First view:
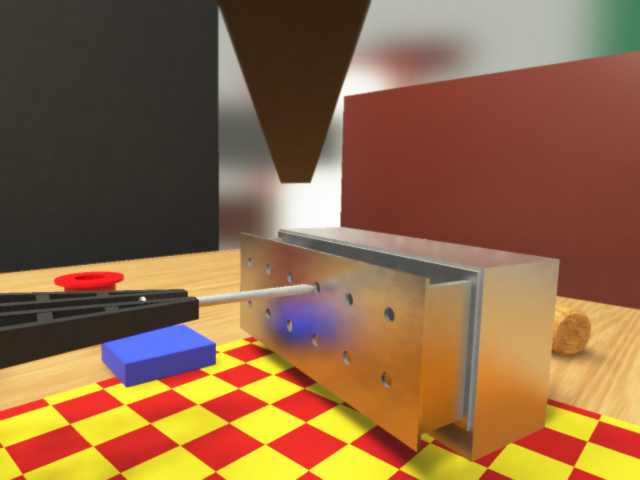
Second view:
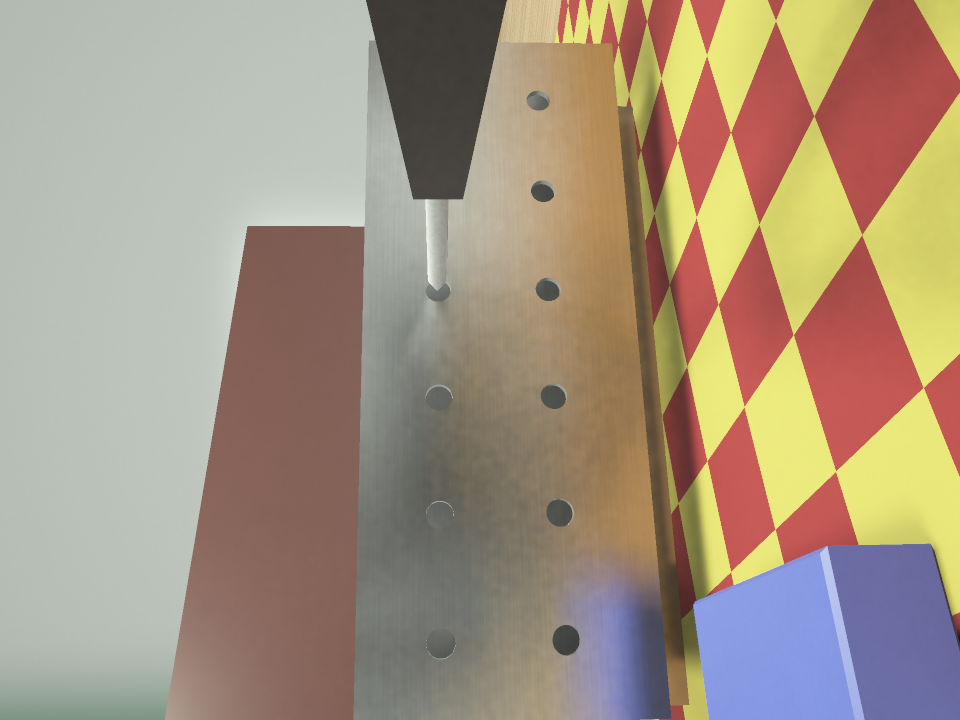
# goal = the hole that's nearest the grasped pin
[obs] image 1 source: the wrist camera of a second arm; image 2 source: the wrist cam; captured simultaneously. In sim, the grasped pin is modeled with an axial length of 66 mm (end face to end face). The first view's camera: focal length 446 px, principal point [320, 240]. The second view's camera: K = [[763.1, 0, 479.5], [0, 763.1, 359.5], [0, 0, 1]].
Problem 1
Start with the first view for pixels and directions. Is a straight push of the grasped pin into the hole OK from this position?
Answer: Yes. It's lined up and straight, so guide it straight in.
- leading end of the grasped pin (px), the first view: [316, 287]
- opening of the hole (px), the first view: [316, 287]
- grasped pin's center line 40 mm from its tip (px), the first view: [220, 299]
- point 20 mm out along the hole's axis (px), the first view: [271, 293]
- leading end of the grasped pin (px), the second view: [437, 289]
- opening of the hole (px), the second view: [438, 289]
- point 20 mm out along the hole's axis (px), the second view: [437, 245]
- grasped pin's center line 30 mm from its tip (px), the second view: [437, 215]
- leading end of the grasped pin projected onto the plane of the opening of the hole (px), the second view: [437, 289]
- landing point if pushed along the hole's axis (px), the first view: [316, 287]

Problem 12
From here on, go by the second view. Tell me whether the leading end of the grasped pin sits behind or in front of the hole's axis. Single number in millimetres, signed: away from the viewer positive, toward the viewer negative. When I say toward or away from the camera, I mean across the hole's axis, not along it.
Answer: 0.0

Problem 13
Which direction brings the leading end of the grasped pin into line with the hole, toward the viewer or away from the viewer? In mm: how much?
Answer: 0.0 mm

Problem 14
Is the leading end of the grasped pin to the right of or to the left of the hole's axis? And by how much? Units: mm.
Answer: left, 0.2 mm
